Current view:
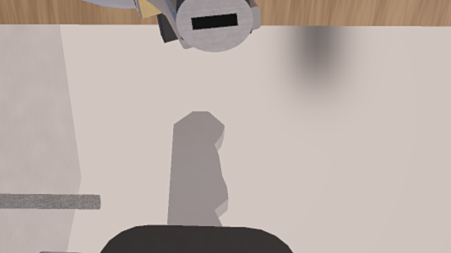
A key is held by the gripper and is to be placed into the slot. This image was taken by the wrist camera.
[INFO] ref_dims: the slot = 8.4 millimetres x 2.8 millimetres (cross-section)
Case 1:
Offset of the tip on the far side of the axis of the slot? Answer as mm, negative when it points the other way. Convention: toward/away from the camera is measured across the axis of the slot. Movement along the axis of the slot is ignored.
0.8
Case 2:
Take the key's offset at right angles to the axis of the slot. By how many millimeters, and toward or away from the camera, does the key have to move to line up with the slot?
0.8 mm toward the camera.
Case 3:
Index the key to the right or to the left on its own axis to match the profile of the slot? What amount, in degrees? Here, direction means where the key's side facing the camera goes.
left, 8 degrees
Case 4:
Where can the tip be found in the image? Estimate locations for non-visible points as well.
(200, 117)
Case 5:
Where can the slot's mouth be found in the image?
(214, 21)
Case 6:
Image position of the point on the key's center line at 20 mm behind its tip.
(198, 221)
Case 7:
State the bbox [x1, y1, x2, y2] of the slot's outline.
[190, 12, 238, 30]
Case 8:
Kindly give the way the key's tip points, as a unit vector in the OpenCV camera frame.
[0.04, -0.68, 0.73]
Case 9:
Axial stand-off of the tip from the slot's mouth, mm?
24.7 mm
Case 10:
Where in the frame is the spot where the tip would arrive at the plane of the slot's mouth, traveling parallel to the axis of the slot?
(202, 25)
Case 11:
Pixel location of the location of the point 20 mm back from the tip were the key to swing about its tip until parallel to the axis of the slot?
(198, 221)
